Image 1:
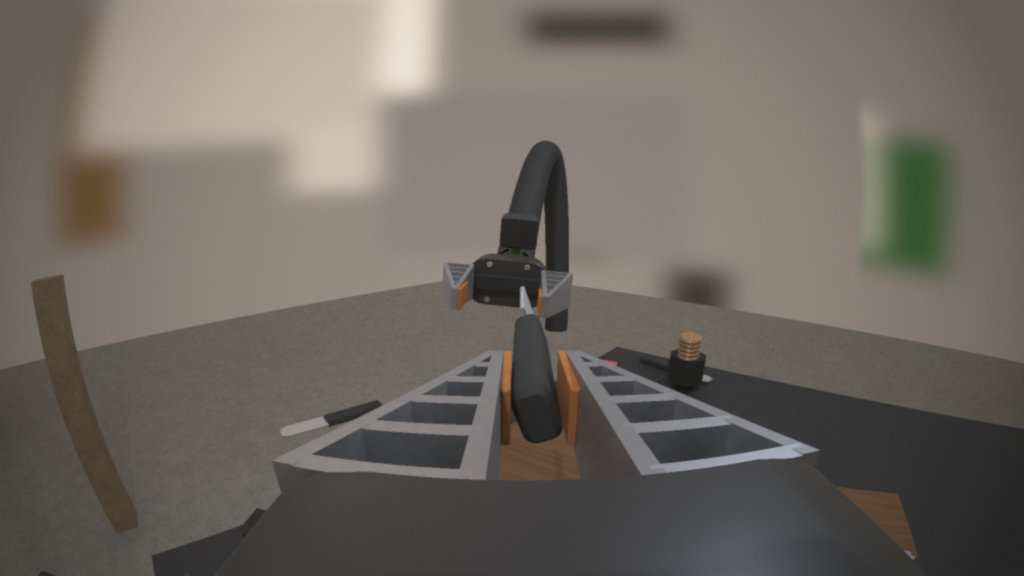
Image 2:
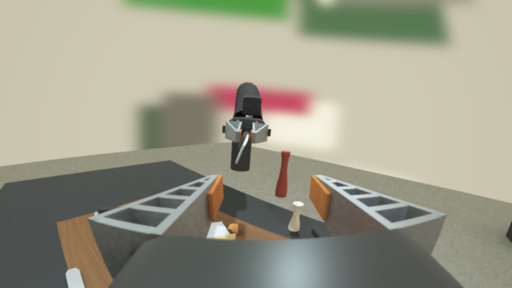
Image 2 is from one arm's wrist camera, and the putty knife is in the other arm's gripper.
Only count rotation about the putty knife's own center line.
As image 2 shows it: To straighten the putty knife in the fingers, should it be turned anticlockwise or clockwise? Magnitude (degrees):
20 degrees anticlockwise
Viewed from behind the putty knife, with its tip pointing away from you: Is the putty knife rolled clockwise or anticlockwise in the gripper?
anticlockwise
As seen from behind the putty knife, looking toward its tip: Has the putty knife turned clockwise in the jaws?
no
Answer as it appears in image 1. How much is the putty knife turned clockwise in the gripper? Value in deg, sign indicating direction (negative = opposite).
-20
